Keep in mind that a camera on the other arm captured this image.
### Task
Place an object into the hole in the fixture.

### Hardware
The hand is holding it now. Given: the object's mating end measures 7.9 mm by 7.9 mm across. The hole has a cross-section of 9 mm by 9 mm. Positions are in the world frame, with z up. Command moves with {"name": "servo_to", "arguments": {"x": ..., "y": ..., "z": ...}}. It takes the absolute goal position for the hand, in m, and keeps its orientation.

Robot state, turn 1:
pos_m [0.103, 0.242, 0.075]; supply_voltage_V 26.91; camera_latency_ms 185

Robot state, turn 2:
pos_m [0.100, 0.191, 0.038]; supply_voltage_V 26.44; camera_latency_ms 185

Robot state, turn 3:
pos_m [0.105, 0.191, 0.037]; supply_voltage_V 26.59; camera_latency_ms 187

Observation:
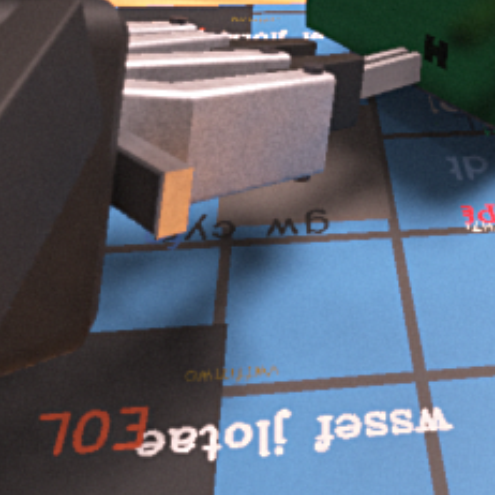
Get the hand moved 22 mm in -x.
{"name": "servo_to", "arguments": {"x": 0.083, "y": 0.191, "z": 0.037}}
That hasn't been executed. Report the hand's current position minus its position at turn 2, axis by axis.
[0.005, 0.000, -0.001]
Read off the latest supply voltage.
26.59 V
